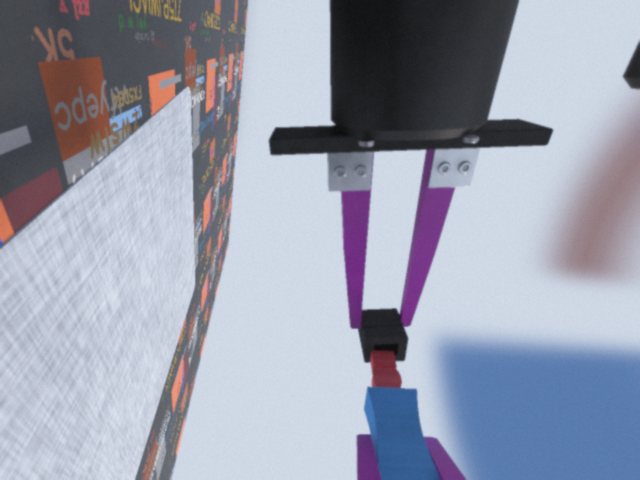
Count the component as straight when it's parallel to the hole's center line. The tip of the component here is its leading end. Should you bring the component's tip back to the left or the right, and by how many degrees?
The left, 4°
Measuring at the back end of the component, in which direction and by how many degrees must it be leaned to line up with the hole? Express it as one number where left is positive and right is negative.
-4°
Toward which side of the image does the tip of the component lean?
Right
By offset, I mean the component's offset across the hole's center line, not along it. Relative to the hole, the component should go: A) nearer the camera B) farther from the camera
A
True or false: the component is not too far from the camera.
False
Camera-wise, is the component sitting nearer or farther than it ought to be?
farther
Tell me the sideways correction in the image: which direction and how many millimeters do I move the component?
Right, 3 mm
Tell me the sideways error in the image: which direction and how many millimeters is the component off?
Left, 3 mm
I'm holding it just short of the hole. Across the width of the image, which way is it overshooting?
To the left.
